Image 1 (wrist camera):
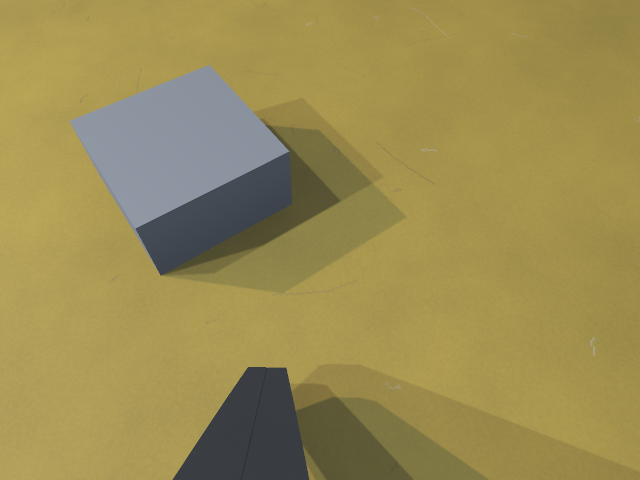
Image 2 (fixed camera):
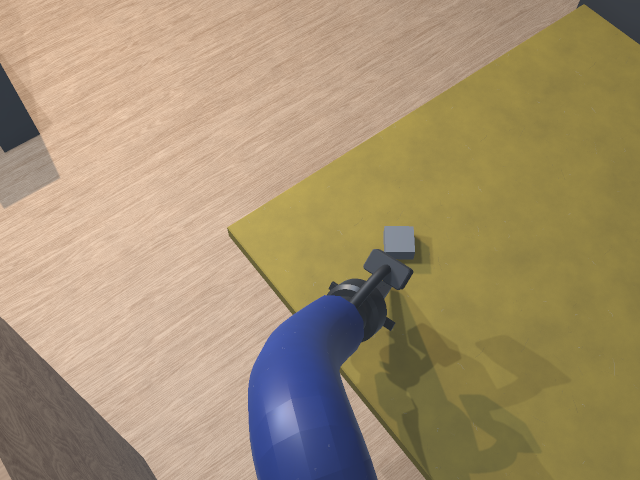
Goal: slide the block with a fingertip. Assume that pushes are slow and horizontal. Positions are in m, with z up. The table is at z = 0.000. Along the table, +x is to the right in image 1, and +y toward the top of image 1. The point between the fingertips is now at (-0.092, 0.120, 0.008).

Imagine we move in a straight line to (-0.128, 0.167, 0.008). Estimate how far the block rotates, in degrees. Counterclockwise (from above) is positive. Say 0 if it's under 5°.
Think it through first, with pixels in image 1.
The push goes from (268, 385) to (145, 213).
In image 1, it goes mostly up.
The center of mass is at (186, 164). Projected to the push's height, it's at (188, 171).
The push's line passes left of the center of mass.
Pushing up, left of the center of mass, turns it clockwise.
Answer: -25
